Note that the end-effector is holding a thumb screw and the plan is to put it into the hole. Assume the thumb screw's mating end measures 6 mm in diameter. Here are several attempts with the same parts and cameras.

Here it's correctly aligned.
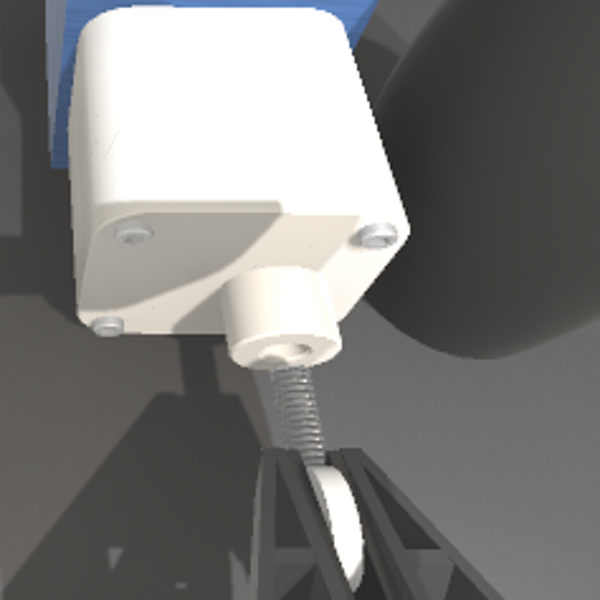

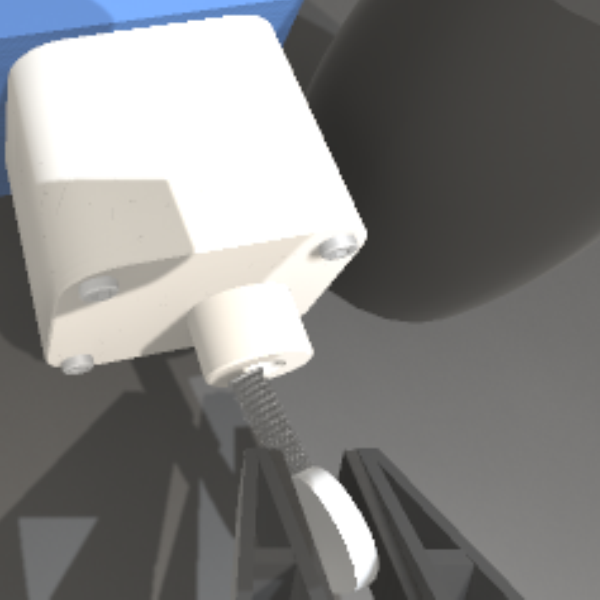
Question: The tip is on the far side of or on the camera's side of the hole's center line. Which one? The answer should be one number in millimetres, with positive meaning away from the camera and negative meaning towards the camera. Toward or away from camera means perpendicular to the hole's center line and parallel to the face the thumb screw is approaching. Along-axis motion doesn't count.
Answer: -3

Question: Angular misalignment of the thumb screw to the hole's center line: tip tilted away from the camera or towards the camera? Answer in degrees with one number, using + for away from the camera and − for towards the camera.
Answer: -7

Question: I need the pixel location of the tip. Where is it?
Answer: (244, 374)

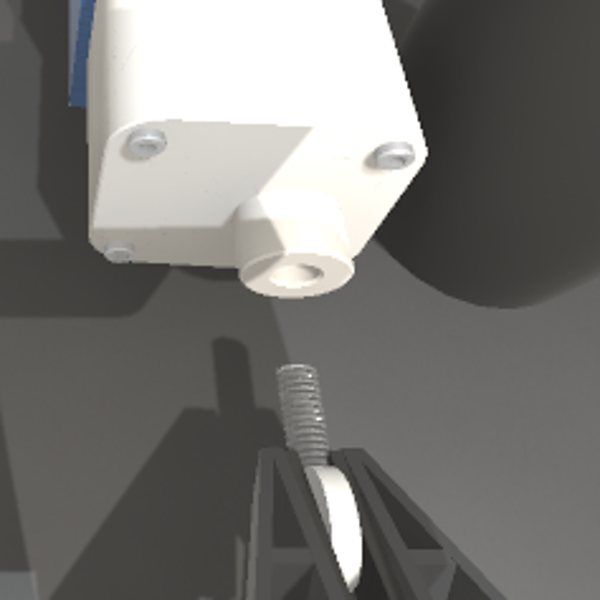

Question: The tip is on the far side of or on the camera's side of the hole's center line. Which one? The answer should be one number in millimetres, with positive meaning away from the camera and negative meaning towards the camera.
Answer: +8

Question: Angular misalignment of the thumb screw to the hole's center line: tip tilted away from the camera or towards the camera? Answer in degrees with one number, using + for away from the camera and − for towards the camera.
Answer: 0

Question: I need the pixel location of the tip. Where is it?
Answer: (295, 370)

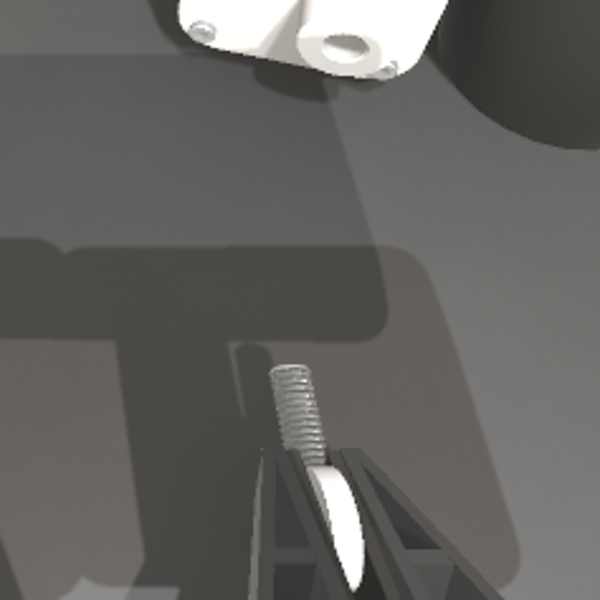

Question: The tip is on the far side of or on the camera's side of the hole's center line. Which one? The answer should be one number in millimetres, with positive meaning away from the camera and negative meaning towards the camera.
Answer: +12

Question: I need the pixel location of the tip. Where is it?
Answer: (289, 370)

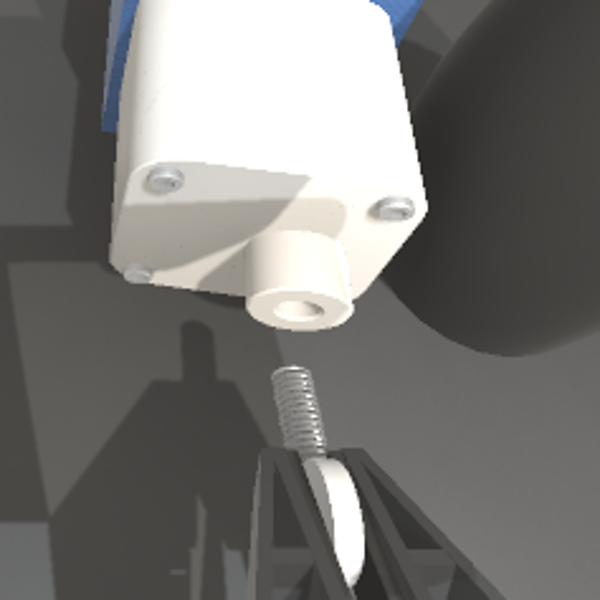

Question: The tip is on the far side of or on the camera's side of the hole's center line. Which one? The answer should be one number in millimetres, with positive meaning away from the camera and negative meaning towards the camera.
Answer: -4

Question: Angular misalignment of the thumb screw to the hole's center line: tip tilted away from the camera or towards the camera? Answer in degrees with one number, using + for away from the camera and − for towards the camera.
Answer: +7

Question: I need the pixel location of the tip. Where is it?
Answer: (291, 374)

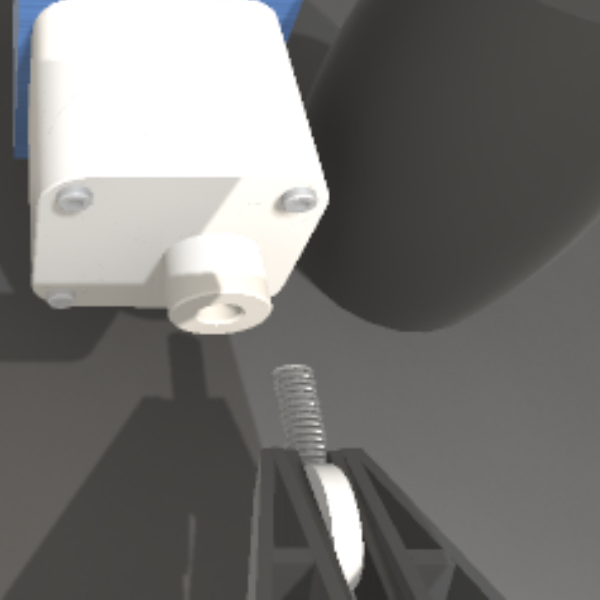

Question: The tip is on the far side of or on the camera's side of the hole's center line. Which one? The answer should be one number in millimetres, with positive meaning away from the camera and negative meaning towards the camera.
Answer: -3

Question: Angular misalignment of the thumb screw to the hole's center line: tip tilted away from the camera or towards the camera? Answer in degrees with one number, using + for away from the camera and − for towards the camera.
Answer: +1

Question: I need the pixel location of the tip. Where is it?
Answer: (292, 371)

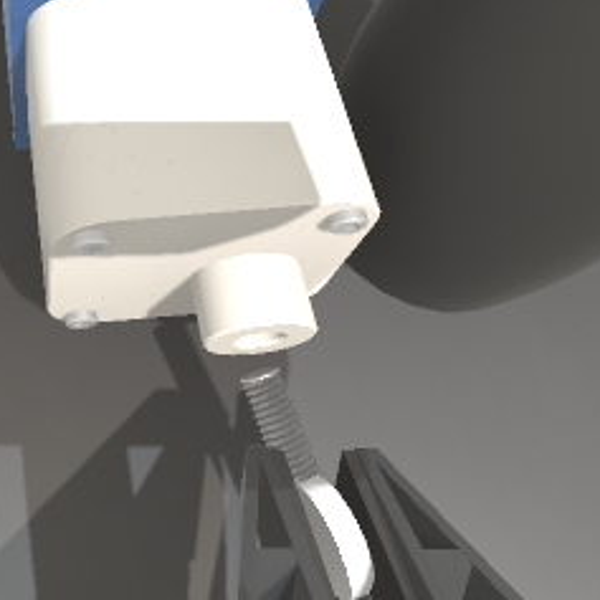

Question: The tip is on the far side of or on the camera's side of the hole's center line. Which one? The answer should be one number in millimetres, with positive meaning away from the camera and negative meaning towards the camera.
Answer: 0

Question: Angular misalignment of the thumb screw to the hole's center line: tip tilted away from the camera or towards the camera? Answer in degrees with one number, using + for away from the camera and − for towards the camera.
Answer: -19

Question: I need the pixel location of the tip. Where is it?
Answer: (259, 373)

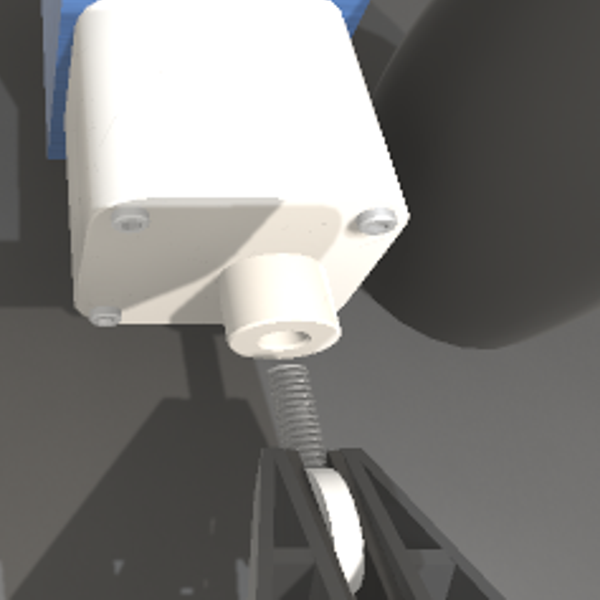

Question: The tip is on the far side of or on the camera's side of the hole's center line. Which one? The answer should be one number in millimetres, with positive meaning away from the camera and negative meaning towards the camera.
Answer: +2

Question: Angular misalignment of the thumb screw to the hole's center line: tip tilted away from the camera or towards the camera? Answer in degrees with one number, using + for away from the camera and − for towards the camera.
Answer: -2

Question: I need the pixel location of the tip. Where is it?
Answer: (286, 369)
